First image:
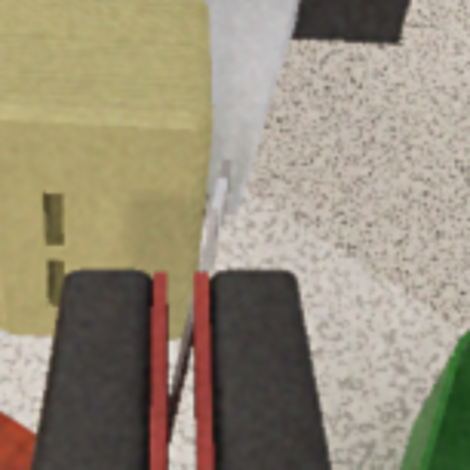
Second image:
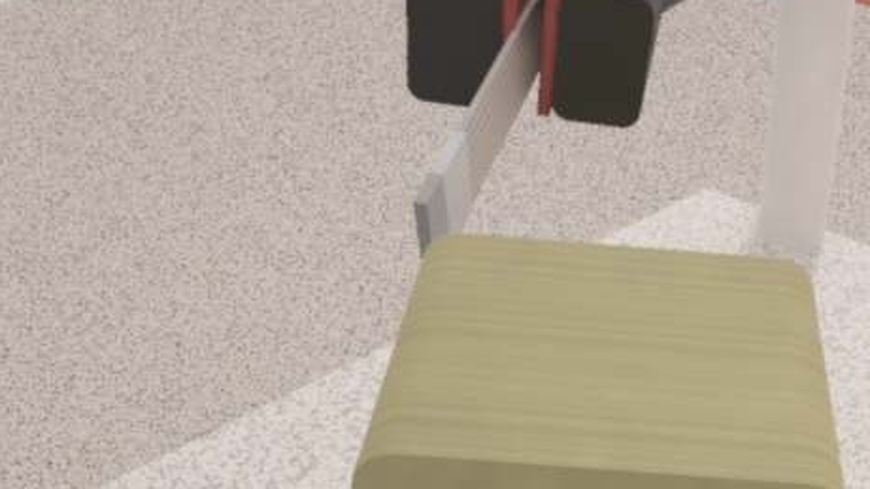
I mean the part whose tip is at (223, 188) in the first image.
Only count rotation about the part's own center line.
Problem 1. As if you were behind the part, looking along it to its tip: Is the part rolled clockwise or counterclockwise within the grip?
clockwise

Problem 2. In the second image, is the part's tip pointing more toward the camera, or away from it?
toward
